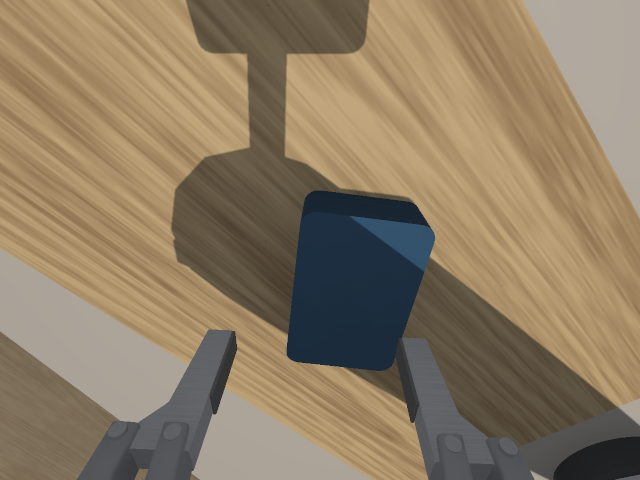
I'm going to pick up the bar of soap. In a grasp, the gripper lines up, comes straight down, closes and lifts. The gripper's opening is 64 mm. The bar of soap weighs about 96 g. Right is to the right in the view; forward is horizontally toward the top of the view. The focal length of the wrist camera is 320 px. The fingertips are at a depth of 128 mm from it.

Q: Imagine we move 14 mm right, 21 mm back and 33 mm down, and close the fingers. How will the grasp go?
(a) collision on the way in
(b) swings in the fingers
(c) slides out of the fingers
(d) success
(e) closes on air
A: d

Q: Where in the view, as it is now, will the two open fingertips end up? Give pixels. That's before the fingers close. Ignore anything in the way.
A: (283, 321) and (406, 326)

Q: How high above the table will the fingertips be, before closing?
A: 16 mm
